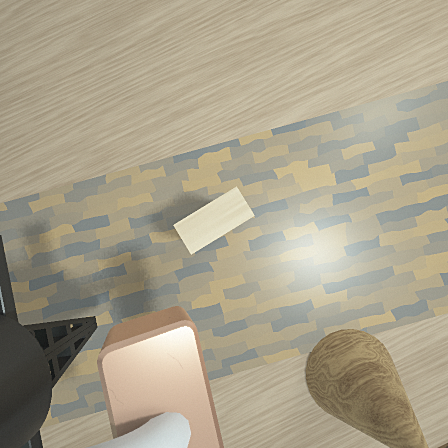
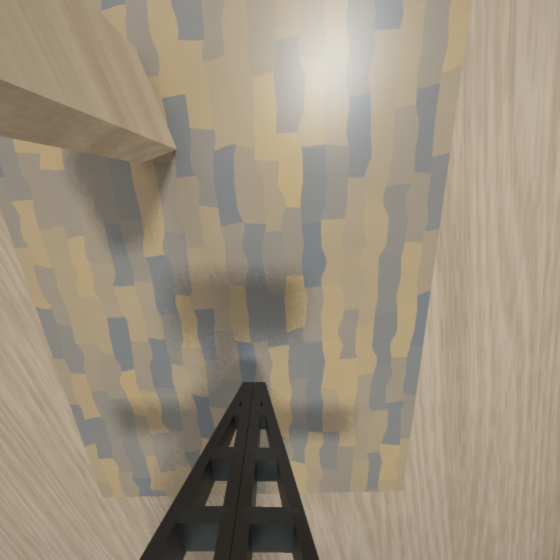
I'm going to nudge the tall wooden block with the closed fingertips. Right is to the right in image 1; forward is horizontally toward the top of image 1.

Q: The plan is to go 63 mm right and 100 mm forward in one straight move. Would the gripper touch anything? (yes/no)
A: no
